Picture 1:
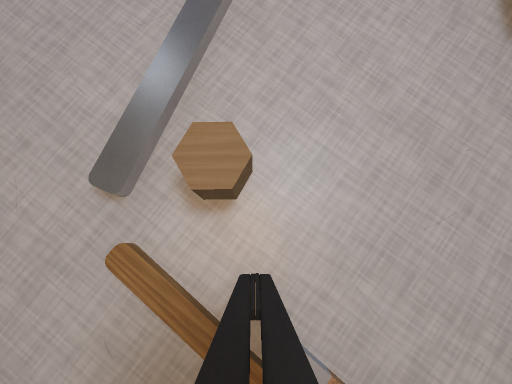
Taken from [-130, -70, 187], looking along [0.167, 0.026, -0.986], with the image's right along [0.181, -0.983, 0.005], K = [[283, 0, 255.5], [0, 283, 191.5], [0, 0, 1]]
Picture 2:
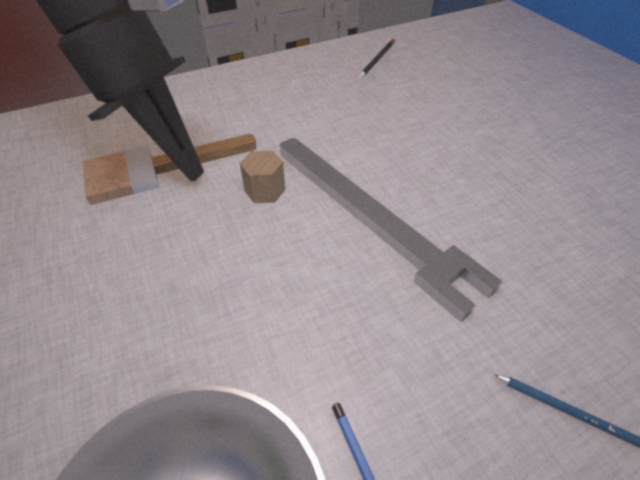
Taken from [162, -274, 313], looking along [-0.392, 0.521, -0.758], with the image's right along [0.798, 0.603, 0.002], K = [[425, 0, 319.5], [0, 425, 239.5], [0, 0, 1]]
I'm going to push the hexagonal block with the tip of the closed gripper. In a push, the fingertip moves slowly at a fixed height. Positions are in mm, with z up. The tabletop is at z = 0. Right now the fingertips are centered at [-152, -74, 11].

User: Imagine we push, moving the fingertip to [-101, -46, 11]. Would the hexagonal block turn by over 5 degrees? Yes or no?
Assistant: No

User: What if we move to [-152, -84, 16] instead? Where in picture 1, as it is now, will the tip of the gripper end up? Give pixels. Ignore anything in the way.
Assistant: [272, 282]
